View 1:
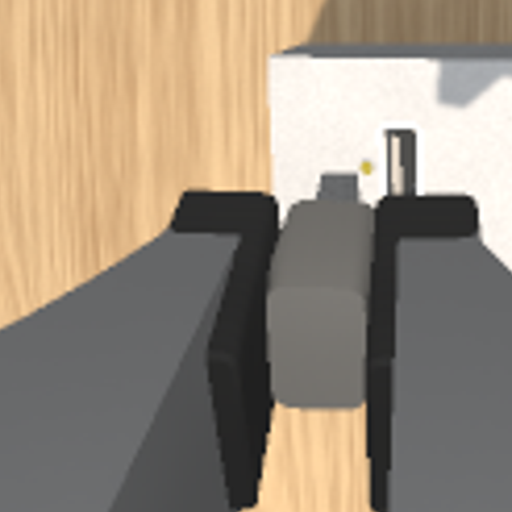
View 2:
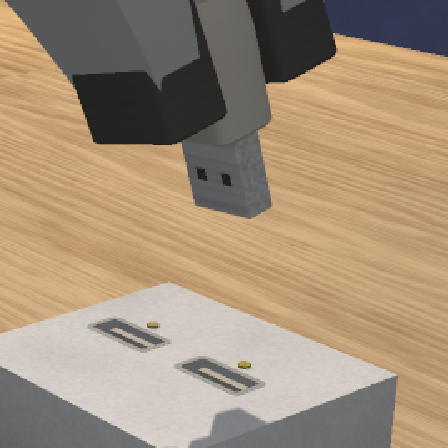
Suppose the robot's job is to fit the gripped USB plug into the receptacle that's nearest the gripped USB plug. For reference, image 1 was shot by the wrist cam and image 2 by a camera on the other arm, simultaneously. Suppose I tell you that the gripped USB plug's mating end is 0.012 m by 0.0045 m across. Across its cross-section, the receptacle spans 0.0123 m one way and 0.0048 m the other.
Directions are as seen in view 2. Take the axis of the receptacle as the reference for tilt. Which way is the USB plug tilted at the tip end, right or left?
Right
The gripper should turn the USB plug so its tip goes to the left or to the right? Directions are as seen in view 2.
So the tip goes to the left.
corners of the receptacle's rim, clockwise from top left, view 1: [383, 128], [415, 129], [417, 209], [386, 207]
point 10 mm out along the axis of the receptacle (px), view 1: [382, 187]
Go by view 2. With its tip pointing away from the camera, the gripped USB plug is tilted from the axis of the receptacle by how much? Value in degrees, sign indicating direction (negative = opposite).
6
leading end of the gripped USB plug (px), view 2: [233, 206]
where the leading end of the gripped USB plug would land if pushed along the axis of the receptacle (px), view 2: [224, 375]
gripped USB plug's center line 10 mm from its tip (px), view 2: [219, 141]
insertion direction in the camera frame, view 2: [0.04, 0.89, 0.46]
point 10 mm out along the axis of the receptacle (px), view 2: [222, 313]
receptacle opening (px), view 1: [400, 169]
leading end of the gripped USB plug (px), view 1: [341, 217]
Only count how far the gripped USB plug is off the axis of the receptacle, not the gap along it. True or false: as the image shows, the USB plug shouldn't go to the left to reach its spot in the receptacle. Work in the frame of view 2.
False
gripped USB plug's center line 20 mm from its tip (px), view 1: [327, 292]
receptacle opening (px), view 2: [219, 375]
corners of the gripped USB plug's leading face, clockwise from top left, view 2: [194, 206], [217, 193], [273, 206], [250, 220]
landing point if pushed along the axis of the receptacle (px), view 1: [396, 165]
